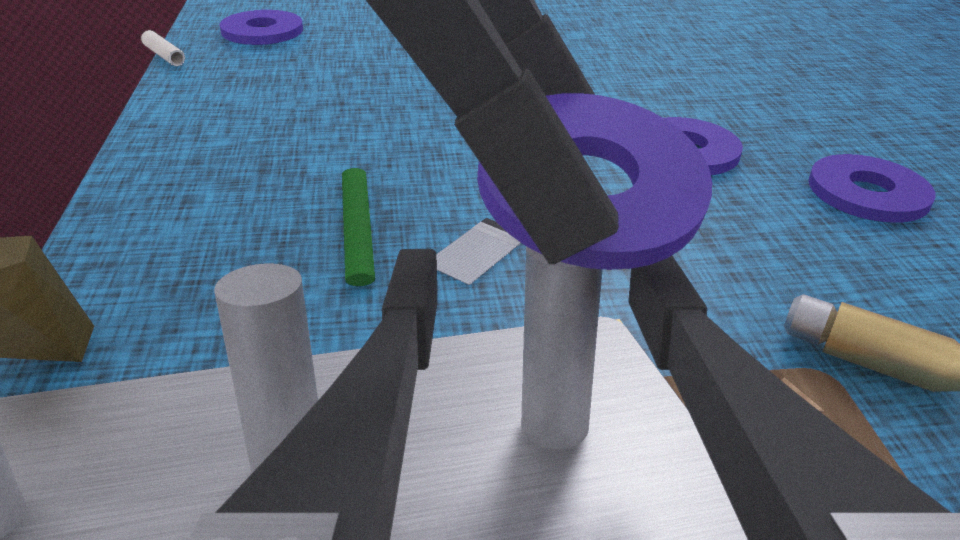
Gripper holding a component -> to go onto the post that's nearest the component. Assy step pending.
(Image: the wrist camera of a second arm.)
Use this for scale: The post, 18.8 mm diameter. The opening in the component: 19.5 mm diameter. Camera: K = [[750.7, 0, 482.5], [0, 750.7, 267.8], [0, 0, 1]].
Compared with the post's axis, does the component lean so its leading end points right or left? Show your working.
Leading end at (590, 183)
10 mm back along its center line: (599, 149)
If it were straight, that would be at (593, 141)
The difference has a component of 6.1 px right
At about 4.62 px/mm, that's 6.1 / 4.62 = 1.3 mm
Its tail end leans asin(1.3 / 10) = 7° that way, so its leading end points left
Answer: Left
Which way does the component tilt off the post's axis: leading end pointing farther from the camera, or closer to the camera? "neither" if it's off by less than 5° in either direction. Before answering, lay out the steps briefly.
If it were straight, the component would be seen about 68° from end-on
It's seen about 49° from end-on
Its tail end leans 68 - 49 = 19° closer to the camera, so its leading end points farther from the camera
Answer: Farther
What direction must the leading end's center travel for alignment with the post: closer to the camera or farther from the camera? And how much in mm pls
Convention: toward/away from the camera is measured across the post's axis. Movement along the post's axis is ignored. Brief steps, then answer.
Leading end at (590, 183), post at (565, 248)
Gap along the axis ≈ 17.9 mm
Pushed straight on, it lands at (585, 253)
Its miss has a component of 4.1 px closer to the camera
Scale that way ≈ 1.91 px/mm
Offset = 4.1 / 1.91 = 2.1 mm
Answer: 2.1 mm farther
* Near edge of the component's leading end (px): (580, 267)
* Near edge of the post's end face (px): (563, 266)
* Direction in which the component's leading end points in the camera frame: [-0.08, 0.65, 0.76]
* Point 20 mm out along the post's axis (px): (569, 170)
